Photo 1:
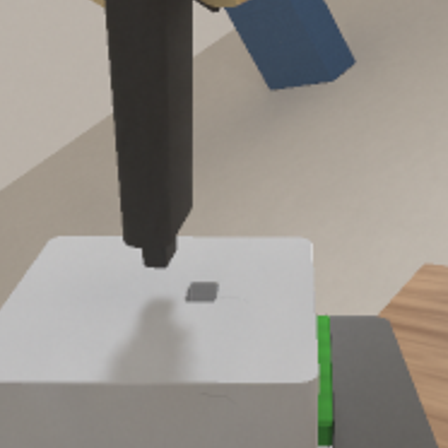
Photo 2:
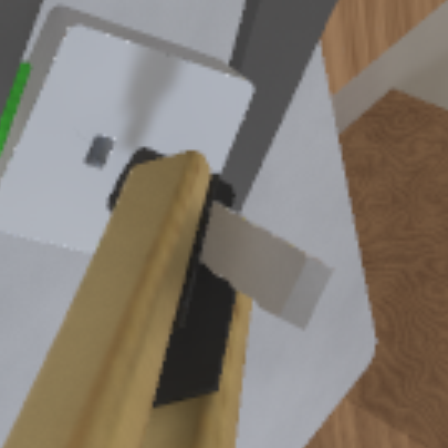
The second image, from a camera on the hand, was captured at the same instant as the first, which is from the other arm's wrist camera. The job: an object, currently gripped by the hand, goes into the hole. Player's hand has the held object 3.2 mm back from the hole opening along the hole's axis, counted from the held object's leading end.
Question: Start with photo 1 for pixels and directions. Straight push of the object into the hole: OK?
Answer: Not yet. Swing the object's rear end 9° farther from the camera, pivoting on its leading end. Twist it 10° counterclockwise, as seen from its rear end. Shift the object 5 mm right and 3 mm closer to the camera. Then slide it straight in.
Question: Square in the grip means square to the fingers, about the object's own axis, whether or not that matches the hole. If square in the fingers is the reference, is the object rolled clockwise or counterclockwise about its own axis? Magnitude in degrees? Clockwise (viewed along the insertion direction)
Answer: Hard to tell from this view: somewhere between 24° counterclockwise and 53° counterclockwise. A closer look or another angle would help.
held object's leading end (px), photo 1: [160, 258]
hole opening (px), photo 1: [202, 292]
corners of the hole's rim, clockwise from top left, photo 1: [189, 282], [219, 282], [215, 302], [184, 302]
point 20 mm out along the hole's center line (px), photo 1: [198, 119]
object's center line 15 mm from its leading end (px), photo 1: [156, 137]
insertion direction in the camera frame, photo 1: [-0.02, 0.96, 0.26]
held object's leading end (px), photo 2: [127, 177]
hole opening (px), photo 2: [99, 151]
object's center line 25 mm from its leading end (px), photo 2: [175, 209]
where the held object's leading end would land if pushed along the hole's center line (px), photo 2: [122, 171]
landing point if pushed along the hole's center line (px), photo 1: [161, 283]
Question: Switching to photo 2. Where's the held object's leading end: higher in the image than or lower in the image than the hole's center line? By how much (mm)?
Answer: 4 mm lower
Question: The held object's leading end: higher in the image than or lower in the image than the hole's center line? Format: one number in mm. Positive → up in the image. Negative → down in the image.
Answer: -4
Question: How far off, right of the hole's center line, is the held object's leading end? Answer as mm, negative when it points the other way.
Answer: 4
